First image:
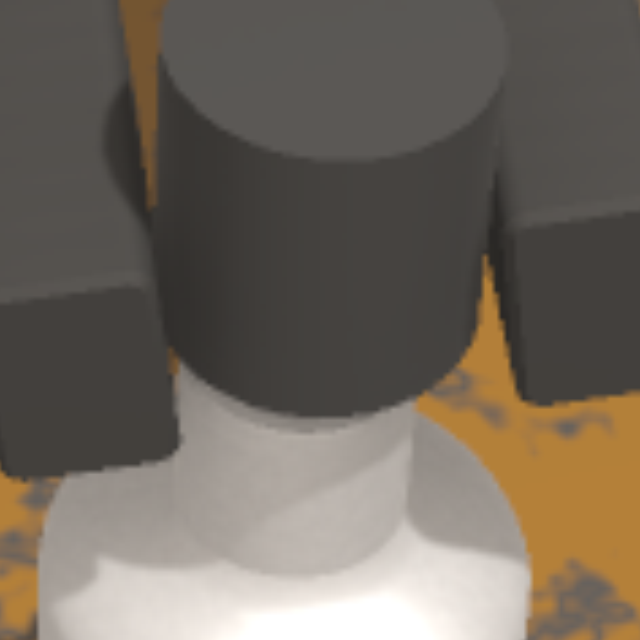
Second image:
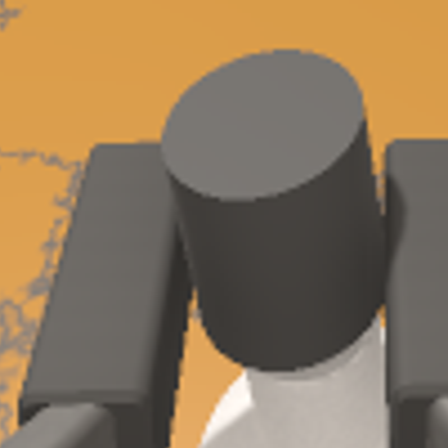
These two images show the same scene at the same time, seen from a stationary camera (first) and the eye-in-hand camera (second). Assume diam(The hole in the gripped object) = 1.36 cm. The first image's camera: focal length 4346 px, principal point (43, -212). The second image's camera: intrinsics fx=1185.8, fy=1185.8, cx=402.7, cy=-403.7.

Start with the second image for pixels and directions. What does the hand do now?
It's lined up and straight, so guide it straight on.
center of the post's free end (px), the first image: (299, 345)
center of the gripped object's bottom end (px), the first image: (315, 299)
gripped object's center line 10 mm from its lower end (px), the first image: (325, 154)
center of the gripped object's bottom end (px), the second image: (295, 285)
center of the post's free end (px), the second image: (308, 317)
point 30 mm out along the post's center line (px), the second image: (251, 27)
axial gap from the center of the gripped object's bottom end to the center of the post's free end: 4 mm
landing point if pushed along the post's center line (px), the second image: (301, 316)
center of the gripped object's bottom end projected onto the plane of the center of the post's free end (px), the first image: (311, 348)
